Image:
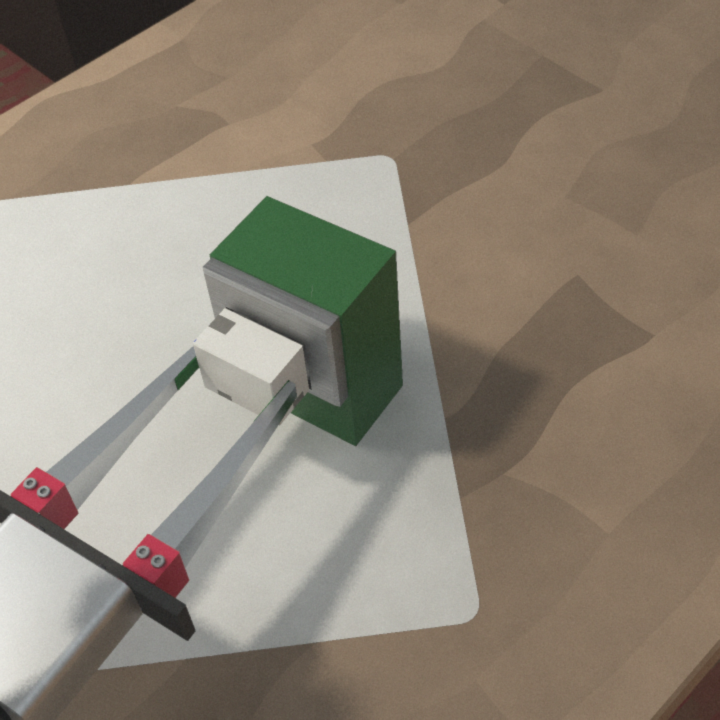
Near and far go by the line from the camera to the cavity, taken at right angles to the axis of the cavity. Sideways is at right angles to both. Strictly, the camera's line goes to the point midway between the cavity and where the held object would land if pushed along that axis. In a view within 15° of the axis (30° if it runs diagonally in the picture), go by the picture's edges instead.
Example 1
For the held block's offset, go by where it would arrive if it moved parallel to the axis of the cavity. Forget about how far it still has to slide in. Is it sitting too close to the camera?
Yes
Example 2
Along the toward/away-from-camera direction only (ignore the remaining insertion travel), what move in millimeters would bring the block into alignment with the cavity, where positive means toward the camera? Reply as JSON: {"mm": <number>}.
{"mm": -2.9}
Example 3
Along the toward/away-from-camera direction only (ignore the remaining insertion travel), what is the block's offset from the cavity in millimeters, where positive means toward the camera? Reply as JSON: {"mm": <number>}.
{"mm": 2.9}
